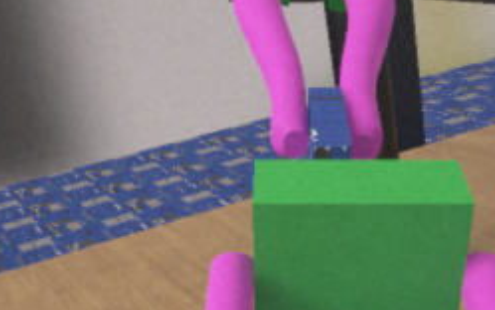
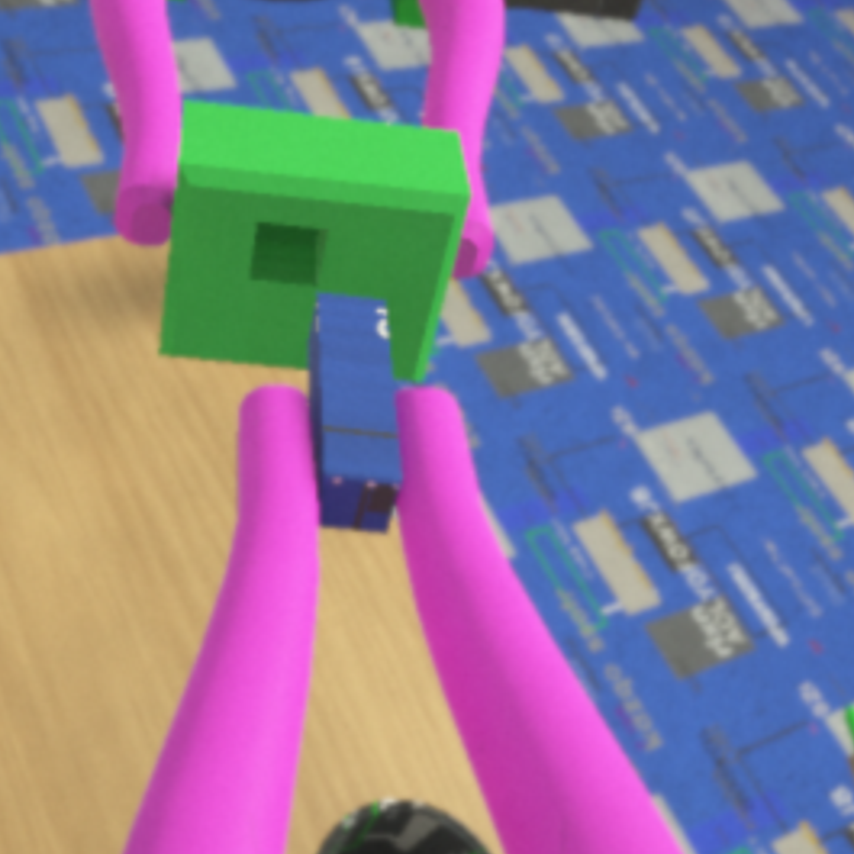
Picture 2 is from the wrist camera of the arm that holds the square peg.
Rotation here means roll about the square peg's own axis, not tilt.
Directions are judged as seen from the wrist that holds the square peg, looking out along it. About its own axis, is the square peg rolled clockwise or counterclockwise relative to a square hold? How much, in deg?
Clockwise, 6 degrees

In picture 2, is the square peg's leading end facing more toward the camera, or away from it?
Away

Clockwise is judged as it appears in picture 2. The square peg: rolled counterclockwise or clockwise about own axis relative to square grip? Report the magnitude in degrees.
Clockwise, 6 degrees
